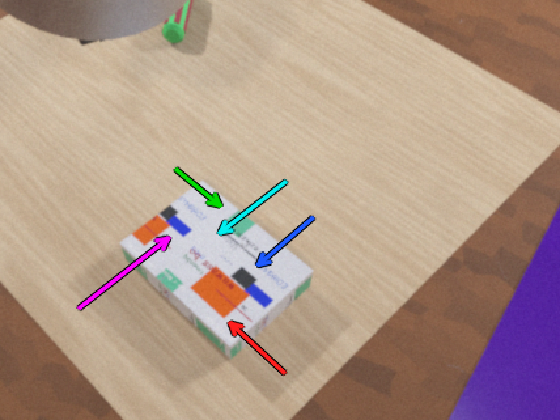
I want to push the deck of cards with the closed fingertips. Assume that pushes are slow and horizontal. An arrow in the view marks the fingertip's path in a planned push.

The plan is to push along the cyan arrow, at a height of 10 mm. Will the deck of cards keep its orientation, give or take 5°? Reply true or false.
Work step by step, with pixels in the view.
The push goes from (285, 182) to (220, 232).
In the view, it goes mostly left.
The center of mass is at (215, 264).
The push's line passes above the center of mass.
Pushing left, above the center of mass, turns it counterclockwise.
Answer: false
